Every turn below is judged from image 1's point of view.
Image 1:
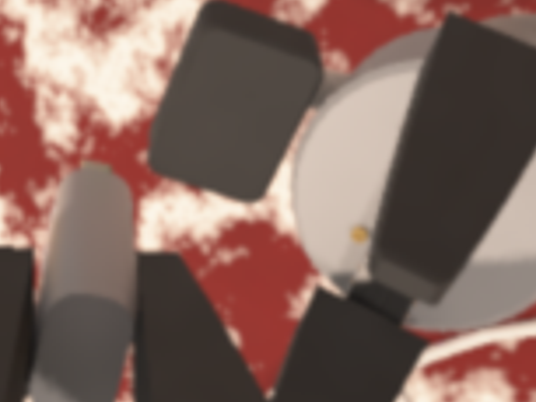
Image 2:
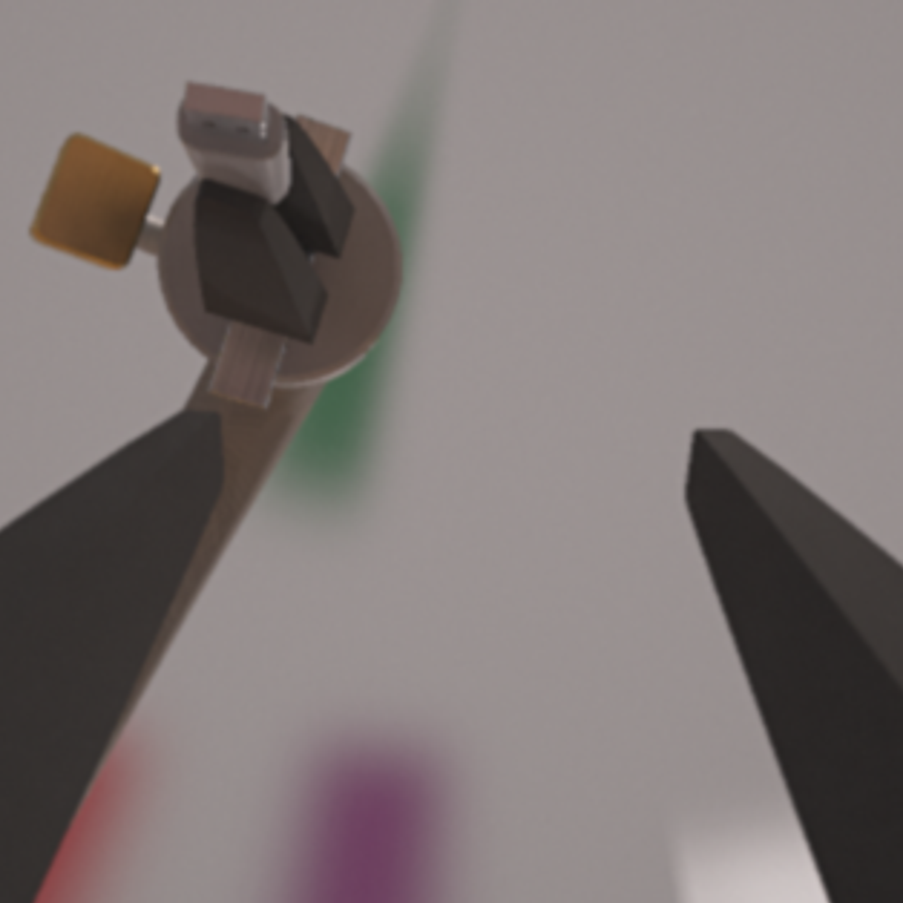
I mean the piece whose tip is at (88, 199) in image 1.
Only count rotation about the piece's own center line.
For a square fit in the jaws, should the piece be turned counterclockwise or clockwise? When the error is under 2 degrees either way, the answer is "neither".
Counterclockwise

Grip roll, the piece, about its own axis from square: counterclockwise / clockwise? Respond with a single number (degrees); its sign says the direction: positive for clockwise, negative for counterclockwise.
10
